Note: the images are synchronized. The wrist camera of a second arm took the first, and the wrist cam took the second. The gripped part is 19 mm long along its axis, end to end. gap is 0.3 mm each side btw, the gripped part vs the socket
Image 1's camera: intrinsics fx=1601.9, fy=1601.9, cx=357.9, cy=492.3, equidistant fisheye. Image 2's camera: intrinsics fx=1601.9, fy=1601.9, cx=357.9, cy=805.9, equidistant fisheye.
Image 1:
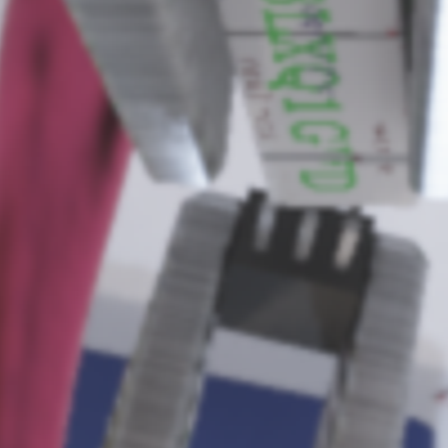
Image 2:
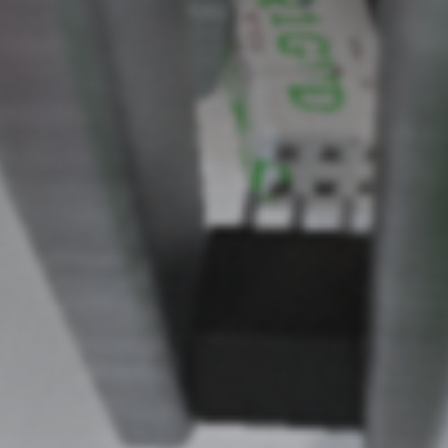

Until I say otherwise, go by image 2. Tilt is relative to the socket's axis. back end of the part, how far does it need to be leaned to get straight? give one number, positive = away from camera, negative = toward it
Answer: +9.0°

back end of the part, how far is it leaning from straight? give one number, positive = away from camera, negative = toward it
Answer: -9.0°

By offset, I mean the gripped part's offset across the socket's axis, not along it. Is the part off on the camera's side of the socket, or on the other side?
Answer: the camera's side

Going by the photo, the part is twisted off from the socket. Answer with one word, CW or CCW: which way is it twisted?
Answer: CCW

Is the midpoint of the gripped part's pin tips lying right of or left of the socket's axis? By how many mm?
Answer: left, 2.8 mm

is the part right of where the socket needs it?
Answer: no

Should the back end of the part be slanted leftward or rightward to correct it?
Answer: It should be slanted rightward.

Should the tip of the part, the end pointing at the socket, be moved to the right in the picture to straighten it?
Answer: No
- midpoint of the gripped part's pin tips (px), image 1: [315, 198]
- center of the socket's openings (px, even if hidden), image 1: [347, 162]
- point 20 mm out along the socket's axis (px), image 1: [365, 270]
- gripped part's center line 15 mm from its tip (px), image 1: [291, 284]
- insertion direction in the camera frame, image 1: [-0.07, -0.30, -0.95]
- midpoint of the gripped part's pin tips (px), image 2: [300, 218]
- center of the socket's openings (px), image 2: [328, 174]
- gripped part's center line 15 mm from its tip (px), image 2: [282, 345]
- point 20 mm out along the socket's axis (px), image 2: [373, 358]
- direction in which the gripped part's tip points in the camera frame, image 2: [0.05, -0.83, 0.56]
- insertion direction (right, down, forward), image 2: [-0.17, -0.88, 0.45]
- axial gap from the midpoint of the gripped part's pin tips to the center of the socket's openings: 5.6 mm
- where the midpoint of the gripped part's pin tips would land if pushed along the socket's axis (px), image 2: [289, 170]
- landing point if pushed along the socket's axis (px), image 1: [308, 165]

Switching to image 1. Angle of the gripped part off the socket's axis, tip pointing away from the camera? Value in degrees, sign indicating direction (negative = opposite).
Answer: 1.5
